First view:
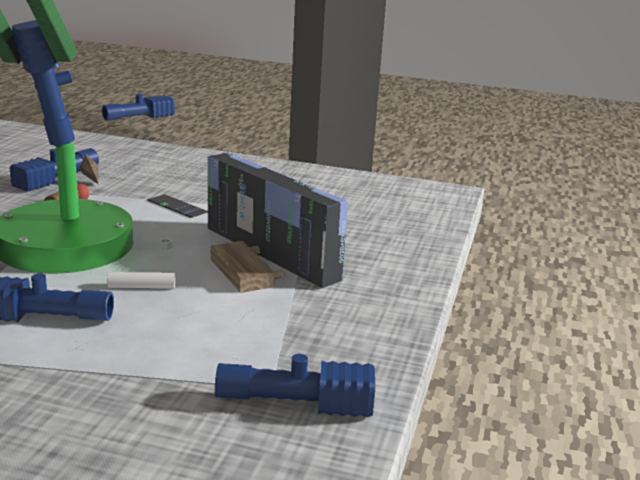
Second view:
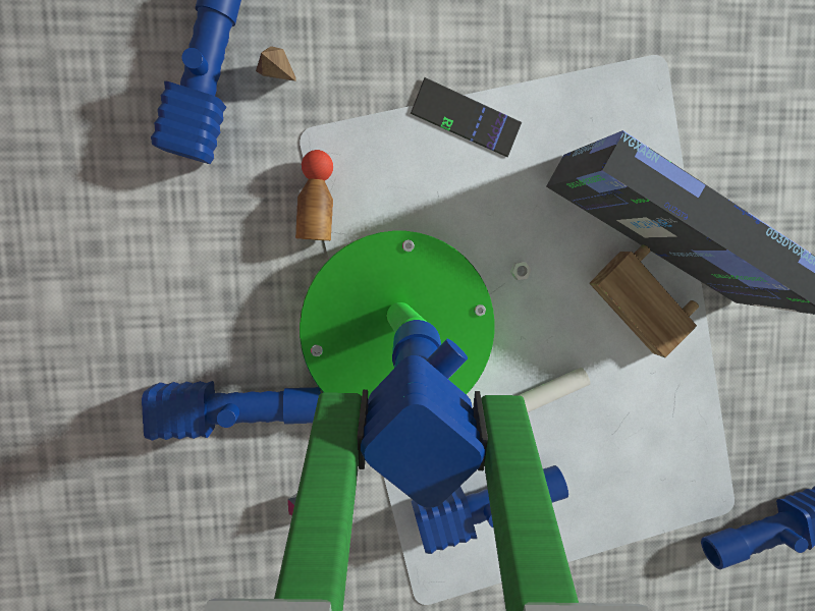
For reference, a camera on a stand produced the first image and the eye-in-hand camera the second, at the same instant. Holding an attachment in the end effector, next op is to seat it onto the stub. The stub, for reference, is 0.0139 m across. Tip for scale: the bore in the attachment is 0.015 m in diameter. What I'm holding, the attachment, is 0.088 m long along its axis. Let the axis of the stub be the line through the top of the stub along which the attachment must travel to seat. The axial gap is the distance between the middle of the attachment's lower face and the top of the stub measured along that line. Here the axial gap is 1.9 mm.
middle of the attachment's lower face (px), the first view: x=62, y=141
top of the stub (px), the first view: x=64, y=142
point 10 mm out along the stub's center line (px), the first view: x=63, y=129
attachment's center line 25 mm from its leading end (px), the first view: x=53, y=109
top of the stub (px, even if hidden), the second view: x=416, y=334
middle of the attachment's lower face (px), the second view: x=416, y=341
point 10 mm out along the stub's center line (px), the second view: x=419, y=338
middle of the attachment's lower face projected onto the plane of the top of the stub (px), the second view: x=416, y=341
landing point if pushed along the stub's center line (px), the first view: x=62, y=143
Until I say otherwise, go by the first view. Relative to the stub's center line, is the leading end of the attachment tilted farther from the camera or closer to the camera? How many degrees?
3° farther
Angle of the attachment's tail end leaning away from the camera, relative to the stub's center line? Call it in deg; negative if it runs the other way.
-3
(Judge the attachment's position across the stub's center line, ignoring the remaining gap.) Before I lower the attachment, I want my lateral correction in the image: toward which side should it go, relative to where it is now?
The right.
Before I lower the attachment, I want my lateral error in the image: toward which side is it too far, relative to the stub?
The left.
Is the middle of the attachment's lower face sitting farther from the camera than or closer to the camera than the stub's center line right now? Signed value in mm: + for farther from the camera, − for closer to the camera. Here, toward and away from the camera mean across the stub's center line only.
-2.3
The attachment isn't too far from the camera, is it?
No, it isn't.
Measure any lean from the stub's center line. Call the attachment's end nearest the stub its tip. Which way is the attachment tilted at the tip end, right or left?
Right
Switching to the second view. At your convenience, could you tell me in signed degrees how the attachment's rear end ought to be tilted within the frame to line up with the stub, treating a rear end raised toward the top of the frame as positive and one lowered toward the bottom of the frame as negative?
+8°
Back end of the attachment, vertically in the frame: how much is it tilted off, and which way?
8°, down
